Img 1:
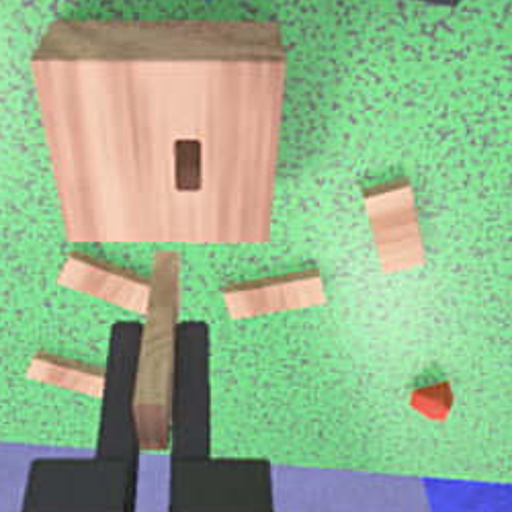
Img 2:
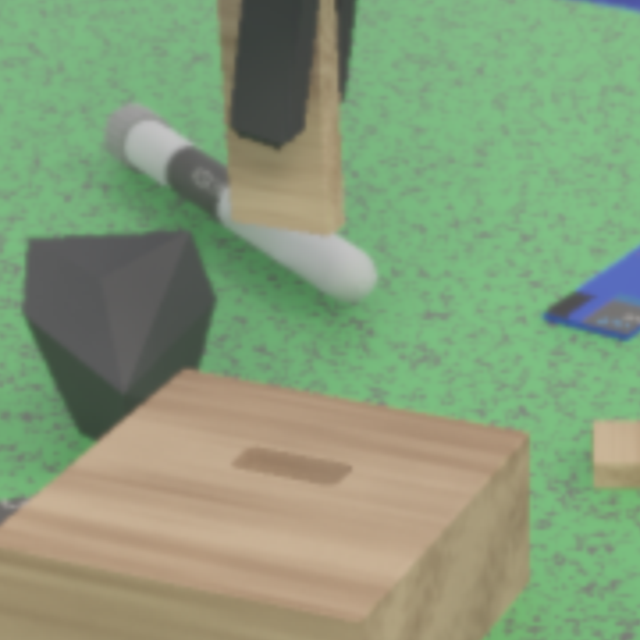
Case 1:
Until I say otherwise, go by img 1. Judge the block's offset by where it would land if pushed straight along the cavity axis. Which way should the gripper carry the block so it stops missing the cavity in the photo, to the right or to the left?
It should carry it to the right.
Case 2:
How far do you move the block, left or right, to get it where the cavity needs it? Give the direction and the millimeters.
3.1 mm right
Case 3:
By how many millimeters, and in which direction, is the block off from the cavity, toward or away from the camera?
3.4 mm away from the camera
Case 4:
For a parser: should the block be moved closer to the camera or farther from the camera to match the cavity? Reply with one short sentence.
It should be moved closer to the camera.
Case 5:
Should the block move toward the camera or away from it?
toward
